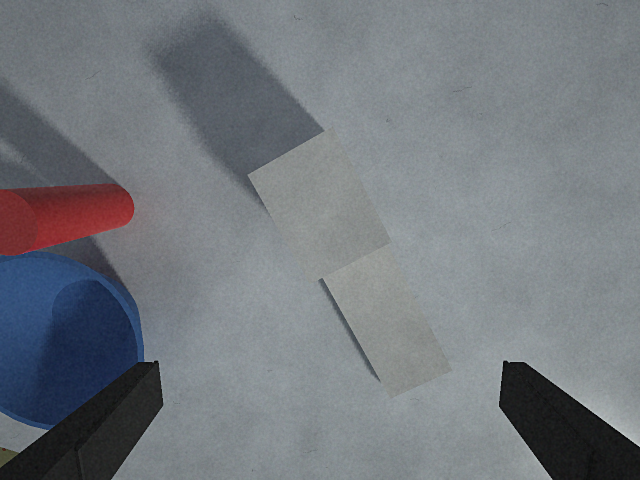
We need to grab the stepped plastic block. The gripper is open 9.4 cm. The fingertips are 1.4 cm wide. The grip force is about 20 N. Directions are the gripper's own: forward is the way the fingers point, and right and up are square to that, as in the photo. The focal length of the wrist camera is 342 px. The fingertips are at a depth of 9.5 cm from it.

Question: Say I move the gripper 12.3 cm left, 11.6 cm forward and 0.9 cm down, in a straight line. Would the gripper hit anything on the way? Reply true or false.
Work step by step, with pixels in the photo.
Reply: Path of the gripper's tip: (329, 383) to (130, 283)
Height above the table: 12.0 cm to 0.3 cm
After 15.4 cm, a finger hits the bowl at (49, 278).
Answer: true
